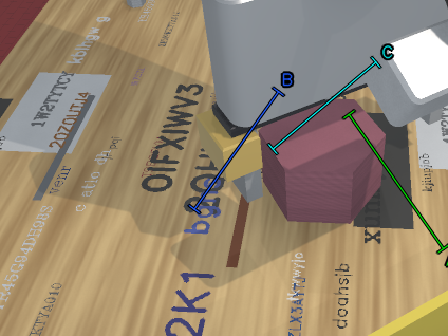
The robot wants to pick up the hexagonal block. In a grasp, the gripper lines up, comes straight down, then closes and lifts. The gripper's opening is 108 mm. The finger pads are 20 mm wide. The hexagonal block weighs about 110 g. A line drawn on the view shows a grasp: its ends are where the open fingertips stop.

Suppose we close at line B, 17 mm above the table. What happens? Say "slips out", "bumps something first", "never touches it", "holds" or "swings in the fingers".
never touches it
